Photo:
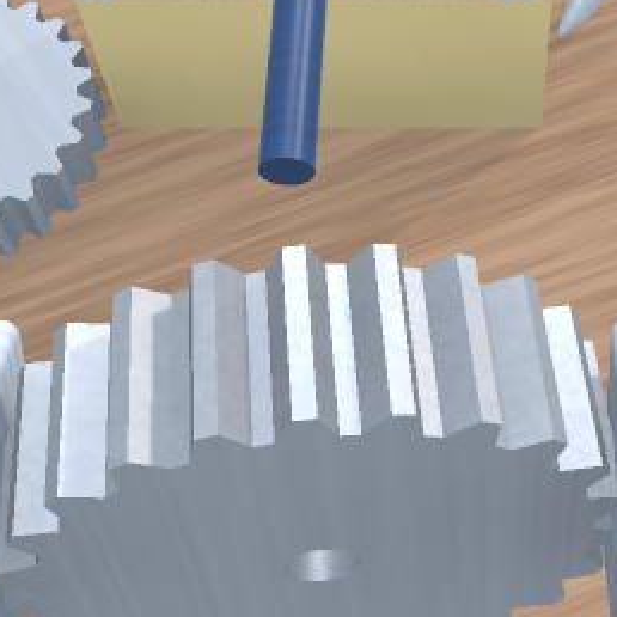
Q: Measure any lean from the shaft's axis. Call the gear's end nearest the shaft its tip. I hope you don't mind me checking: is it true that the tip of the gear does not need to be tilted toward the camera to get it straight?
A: No
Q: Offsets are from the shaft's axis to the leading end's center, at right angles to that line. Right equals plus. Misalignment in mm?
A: 4 mm
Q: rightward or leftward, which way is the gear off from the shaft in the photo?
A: rightward
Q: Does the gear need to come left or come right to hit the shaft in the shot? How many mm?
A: Left, 4 mm
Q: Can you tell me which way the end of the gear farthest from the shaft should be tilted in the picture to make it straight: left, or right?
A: Left
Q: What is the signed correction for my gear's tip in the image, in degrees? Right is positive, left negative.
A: 7°
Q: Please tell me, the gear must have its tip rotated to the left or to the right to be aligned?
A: To the right.
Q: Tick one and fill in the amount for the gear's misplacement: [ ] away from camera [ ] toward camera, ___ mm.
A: Toward camera, 2 mm
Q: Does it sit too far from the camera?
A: No.
